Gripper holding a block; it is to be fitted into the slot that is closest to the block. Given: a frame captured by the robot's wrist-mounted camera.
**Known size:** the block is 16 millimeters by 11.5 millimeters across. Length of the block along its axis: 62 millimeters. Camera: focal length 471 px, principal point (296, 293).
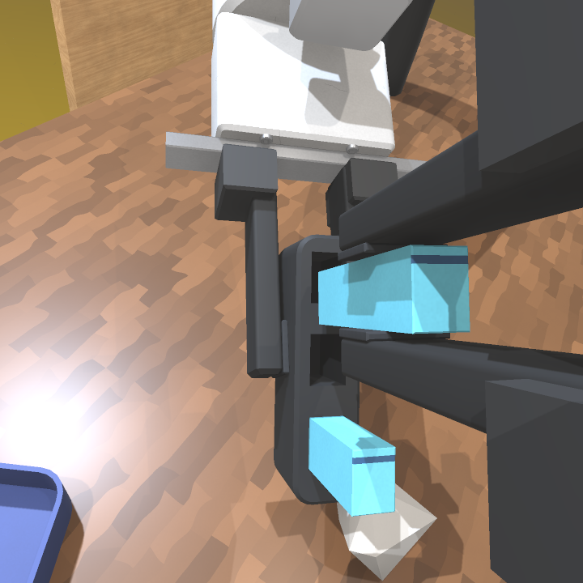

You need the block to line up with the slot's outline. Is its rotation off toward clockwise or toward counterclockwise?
It's off toward counterclockwise.
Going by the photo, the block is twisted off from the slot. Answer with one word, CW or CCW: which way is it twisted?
CCW
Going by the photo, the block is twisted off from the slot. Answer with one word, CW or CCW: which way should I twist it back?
CW
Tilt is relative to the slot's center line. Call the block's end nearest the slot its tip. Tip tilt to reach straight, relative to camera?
2° toward the camera.
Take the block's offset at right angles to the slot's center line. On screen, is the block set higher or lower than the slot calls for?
lower
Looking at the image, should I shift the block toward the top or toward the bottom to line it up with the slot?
Shift it toward the top of the image.
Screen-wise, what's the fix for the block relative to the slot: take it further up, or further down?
Take it further up on the screen.
